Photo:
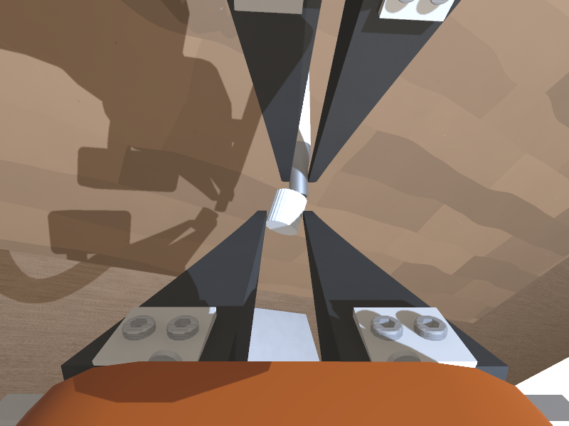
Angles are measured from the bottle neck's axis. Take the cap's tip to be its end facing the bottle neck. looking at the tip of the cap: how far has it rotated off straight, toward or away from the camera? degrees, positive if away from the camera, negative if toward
+7°

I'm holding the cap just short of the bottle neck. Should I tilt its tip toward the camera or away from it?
Toward the camera.

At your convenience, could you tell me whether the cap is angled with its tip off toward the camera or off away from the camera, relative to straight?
Away

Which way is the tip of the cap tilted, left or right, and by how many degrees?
Right, 16 degrees

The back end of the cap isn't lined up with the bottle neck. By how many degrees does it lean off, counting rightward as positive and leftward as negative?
-16°

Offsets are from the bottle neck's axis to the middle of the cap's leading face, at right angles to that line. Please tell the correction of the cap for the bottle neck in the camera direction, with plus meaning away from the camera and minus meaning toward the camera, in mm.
+8.7 mm

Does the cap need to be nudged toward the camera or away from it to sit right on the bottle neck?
Away from it

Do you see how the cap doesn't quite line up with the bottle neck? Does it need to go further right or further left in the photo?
It needs to go further right.

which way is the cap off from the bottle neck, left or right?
left

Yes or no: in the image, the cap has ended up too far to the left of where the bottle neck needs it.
Yes
